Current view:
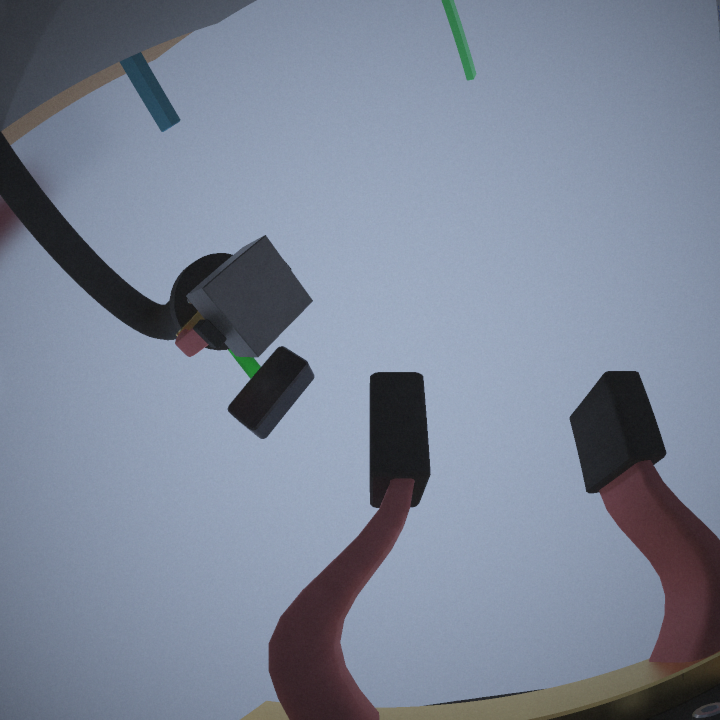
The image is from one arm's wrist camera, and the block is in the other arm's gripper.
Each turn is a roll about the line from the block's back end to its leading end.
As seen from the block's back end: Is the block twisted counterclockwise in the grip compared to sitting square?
Yes
